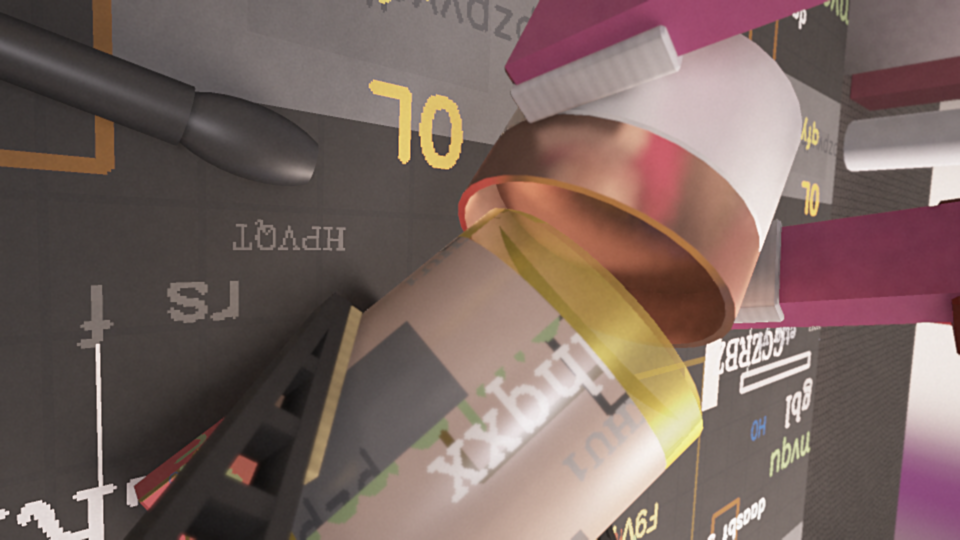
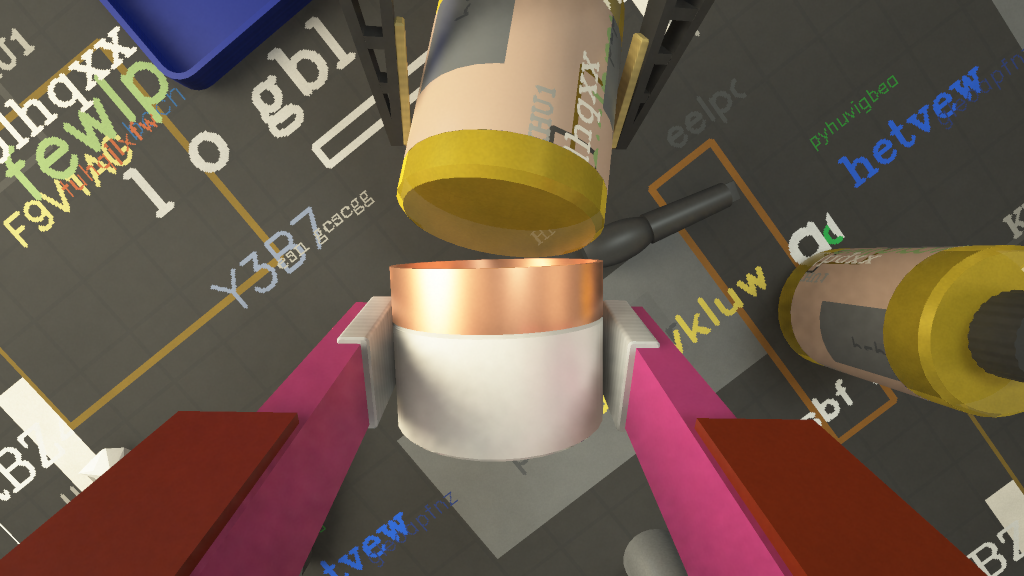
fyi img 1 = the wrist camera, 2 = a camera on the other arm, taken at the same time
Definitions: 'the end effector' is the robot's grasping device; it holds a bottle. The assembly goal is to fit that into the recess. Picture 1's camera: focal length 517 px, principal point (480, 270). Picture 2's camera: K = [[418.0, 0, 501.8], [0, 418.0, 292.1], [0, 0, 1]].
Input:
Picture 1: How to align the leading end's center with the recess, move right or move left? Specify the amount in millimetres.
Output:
5 mm left
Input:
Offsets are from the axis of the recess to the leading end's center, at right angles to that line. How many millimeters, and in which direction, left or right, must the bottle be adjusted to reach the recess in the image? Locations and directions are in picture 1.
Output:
5 mm, left
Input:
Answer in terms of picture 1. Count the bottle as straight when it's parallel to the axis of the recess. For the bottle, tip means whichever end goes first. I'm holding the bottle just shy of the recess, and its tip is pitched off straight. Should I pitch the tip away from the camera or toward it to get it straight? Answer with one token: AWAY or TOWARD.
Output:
AWAY
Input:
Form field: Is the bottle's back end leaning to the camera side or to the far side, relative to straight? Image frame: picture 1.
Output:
The back end leans 5° to the far side.
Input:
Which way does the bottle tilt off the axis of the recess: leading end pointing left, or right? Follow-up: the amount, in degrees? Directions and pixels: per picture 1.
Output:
21° right
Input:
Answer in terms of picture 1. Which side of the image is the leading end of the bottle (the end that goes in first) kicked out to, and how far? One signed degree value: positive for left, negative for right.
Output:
-21°
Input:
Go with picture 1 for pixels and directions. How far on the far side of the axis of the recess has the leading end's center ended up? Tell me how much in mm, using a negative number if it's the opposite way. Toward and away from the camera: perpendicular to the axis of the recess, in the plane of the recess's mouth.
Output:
-5
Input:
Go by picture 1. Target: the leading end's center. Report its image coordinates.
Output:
(587, 316)
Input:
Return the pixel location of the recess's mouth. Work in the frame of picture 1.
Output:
(582, 273)
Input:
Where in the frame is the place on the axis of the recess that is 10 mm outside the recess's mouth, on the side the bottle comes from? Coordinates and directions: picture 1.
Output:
(563, 312)
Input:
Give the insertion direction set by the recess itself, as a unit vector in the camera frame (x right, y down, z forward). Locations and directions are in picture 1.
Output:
[0.47, -0.81, 0.34]
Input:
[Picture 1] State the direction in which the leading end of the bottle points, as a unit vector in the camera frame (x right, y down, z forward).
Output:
[0.76, -0.63, 0.17]
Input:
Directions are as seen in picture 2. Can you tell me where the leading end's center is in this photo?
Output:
(498, 225)
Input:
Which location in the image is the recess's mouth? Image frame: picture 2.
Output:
(496, 262)
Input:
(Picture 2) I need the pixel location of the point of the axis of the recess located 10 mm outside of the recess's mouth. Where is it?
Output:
(495, 228)
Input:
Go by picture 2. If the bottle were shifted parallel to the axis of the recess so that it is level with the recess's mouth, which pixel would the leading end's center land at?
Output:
(499, 263)
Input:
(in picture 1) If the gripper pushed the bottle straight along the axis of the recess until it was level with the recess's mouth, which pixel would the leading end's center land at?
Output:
(608, 273)
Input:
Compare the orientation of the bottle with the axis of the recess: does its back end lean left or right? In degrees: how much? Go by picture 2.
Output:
10° right
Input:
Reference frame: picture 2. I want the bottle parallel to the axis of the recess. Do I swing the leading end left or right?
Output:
right
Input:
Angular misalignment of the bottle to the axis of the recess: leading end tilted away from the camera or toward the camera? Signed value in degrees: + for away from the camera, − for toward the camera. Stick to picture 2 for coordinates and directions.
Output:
-19
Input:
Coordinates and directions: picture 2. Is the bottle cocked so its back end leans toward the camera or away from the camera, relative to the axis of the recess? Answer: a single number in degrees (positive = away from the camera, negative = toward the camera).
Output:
19
